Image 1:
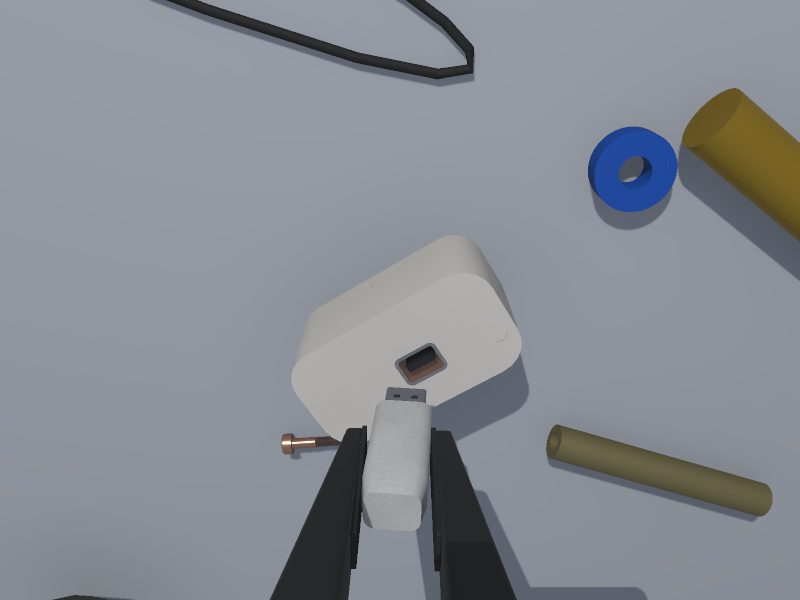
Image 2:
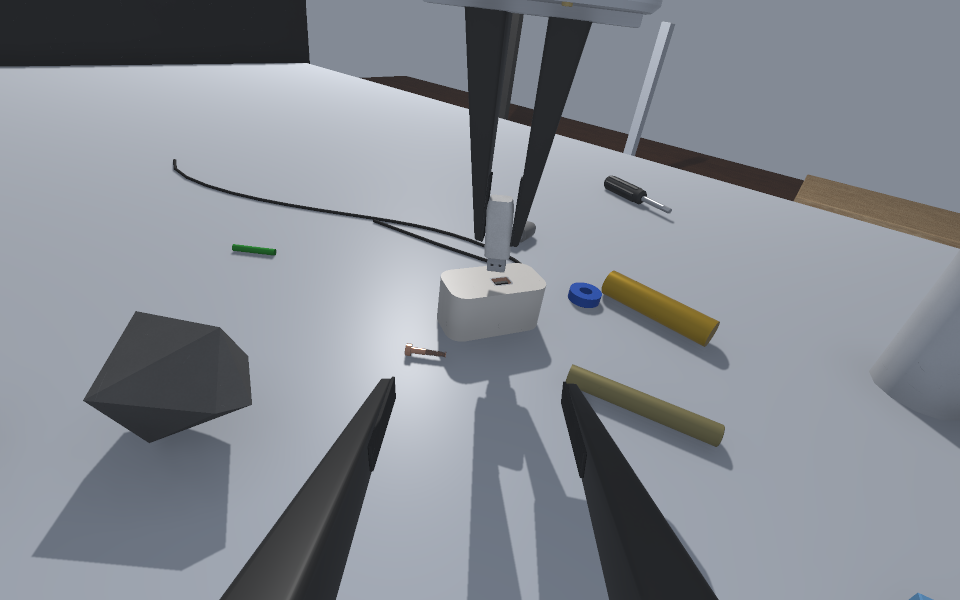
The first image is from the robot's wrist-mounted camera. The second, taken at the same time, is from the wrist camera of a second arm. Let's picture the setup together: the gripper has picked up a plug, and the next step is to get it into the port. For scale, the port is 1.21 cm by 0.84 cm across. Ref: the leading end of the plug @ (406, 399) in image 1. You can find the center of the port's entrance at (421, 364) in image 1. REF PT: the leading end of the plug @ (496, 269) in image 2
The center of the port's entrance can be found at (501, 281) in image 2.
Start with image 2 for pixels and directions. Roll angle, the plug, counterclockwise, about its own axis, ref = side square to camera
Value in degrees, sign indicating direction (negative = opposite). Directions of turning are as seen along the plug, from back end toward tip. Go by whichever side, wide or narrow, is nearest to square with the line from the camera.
-6

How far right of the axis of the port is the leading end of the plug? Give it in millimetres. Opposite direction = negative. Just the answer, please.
-4.7

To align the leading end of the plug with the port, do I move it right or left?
Right

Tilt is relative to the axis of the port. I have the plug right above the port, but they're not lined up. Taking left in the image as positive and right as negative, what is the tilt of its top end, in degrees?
5°

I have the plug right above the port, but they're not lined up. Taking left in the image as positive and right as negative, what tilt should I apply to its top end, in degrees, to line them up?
-5°

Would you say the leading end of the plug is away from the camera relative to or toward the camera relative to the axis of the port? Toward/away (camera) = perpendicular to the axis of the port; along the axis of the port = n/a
Toward

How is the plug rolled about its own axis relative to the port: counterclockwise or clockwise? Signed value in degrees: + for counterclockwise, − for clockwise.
-33

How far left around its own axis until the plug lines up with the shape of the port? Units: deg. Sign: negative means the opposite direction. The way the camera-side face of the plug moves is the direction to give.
-33
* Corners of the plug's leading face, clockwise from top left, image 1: (387, 386), (426, 388), (425, 411), (386, 408)
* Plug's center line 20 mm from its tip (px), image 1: (401, 439)
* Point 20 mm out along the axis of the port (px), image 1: (423, 400)
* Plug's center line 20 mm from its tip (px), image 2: (498, 240)
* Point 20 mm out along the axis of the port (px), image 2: (506, 254)
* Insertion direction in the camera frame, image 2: [-0.12, 0.84, 0.54]
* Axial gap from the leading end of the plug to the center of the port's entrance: 11.3 mm
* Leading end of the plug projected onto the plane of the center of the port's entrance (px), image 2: (493, 283)
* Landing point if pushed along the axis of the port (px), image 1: (405, 379)

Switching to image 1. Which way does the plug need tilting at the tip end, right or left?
Left

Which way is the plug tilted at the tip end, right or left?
Right
